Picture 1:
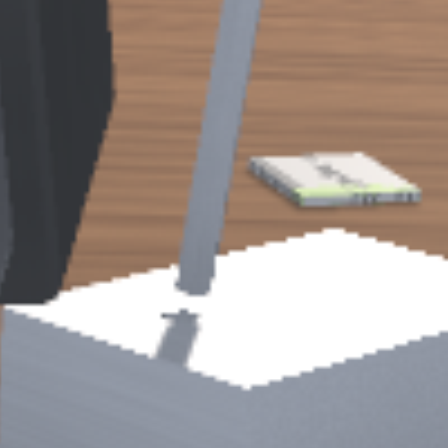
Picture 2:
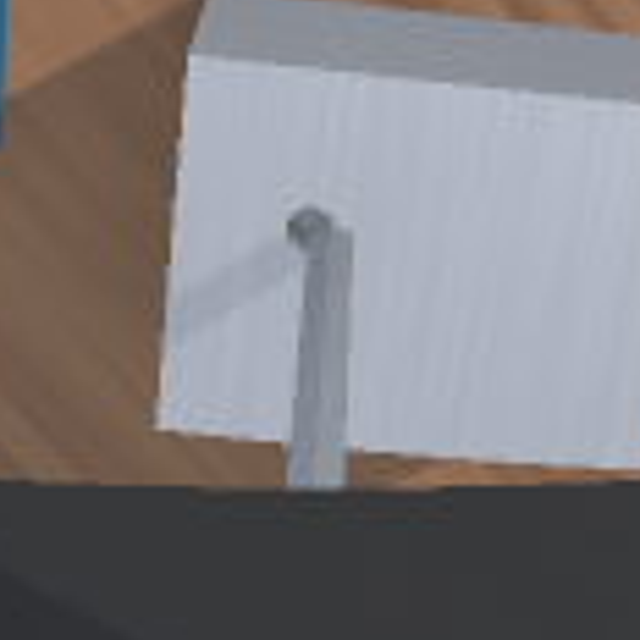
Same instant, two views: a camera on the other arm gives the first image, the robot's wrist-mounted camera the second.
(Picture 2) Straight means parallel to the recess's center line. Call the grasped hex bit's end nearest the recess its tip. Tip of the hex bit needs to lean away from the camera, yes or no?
Yes
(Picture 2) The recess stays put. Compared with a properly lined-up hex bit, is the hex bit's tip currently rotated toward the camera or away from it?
The tip is rotated 10° toward the camera.
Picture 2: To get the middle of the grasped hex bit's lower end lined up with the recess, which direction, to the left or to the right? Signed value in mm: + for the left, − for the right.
2.1
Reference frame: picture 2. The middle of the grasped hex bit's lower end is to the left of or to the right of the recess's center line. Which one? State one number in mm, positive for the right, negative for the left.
2.1
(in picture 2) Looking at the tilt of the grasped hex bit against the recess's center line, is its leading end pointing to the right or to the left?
right
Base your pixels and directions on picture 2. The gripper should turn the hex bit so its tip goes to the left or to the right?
So the tip goes to the left.
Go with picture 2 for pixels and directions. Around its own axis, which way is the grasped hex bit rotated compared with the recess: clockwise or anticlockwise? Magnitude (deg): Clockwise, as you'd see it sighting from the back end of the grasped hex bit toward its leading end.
Hard to tell from this view: probably between 15° clockwise and 14° anticlockwise. I'd look again from closer, or from another side.
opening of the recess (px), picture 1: (180, 315)
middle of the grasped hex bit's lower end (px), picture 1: (193, 289)
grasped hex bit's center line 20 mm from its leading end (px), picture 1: (218, 140)
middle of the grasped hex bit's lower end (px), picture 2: (331, 242)
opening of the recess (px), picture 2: (310, 229)
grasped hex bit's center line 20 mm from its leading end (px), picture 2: (322, 369)
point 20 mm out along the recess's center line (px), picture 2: (308, 318)
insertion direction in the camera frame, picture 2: [0.00, -0.24, 0.97]
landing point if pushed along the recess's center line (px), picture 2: (330, 231)
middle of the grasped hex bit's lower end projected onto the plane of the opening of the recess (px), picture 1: (192, 312)
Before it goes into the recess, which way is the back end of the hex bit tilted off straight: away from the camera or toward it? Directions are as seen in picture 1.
The back end is tilted 8° toward the camera.
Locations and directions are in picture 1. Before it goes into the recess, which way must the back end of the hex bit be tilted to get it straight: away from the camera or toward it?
The back end must be tilted 8° away from the camera.
